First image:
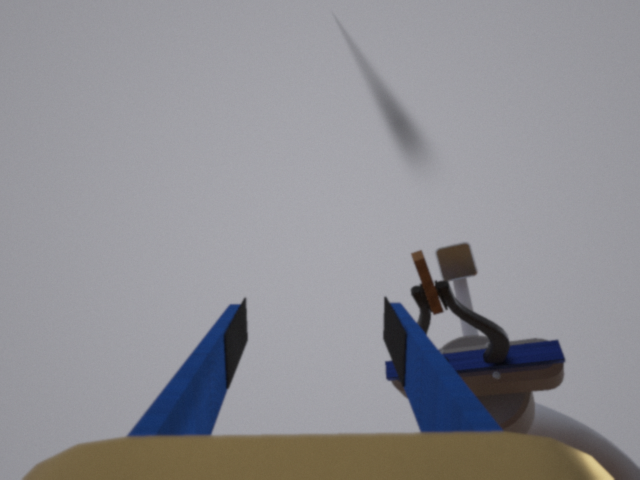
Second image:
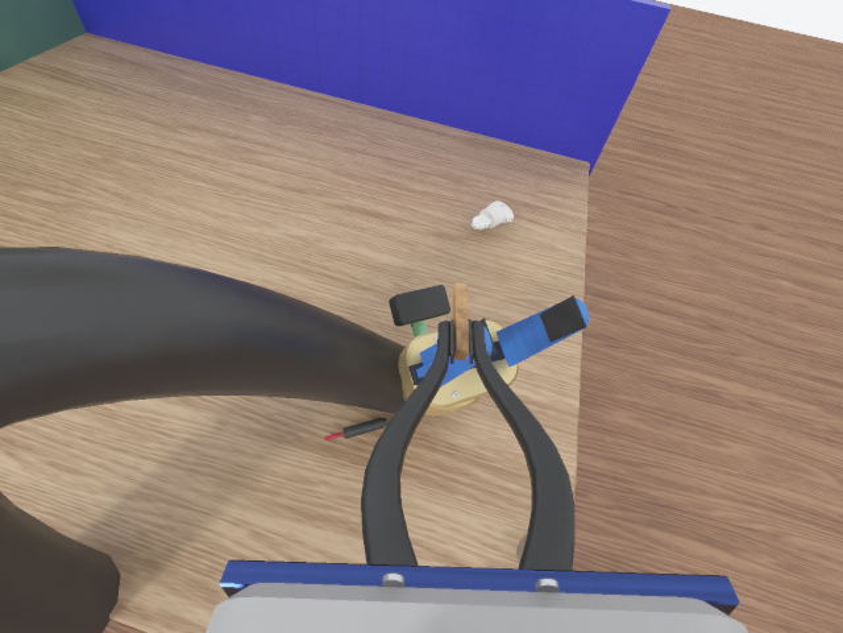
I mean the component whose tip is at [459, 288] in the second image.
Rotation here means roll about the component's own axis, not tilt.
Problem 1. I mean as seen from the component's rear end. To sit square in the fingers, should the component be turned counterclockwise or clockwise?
counterclockwise
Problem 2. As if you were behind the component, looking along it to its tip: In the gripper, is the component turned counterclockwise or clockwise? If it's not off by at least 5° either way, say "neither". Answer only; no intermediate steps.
clockwise
